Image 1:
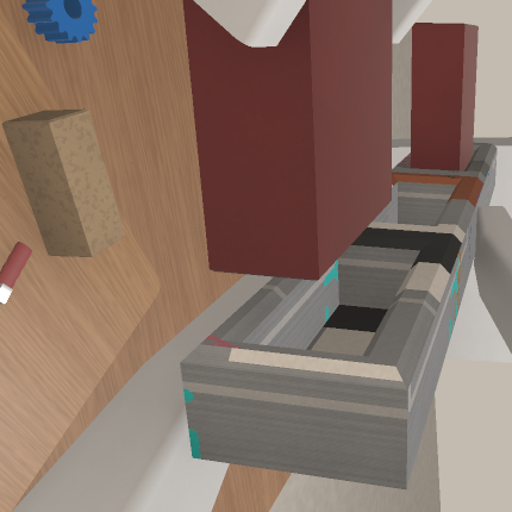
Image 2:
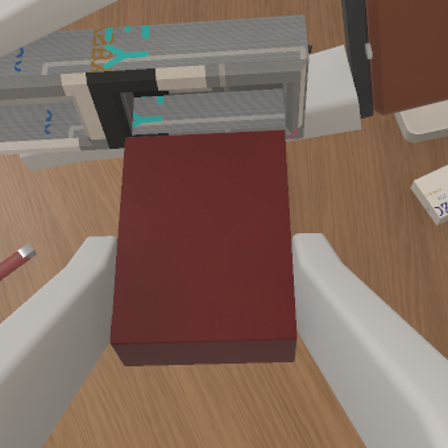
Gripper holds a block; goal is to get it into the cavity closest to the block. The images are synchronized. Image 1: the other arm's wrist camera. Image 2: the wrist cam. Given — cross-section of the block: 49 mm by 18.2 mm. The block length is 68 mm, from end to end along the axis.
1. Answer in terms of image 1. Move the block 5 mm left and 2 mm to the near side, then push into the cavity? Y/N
No. That move goes the wrong way. Shift the block 5 mm right and 2 mm to the near side. Then guide it straight in.
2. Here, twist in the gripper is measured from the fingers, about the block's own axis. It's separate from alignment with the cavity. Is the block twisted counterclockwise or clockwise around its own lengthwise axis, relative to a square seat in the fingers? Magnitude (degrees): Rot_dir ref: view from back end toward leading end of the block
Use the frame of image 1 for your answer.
counterclockwise, 4 degrees
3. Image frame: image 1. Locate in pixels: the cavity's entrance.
(346, 280)
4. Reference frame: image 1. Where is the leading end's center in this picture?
(317, 231)
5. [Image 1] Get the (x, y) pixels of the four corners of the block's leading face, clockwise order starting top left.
(214, 271), (317, 198), (388, 203), (317, 280)
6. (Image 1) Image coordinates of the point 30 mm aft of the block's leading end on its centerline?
(311, 71)
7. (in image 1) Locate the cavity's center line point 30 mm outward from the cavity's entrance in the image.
(342, 128)
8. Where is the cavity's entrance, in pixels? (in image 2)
(205, 114)
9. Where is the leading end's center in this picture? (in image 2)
(207, 150)
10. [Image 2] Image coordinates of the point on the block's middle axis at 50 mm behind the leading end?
(206, 293)
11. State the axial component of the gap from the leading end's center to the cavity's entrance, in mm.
10 mm
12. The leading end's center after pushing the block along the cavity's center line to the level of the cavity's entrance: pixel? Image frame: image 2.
(206, 126)
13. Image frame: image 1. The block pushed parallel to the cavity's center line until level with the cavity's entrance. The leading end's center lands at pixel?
(319, 277)
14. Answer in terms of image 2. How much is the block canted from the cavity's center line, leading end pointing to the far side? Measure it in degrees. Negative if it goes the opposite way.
0
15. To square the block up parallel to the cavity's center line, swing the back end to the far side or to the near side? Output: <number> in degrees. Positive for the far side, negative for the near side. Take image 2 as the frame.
0
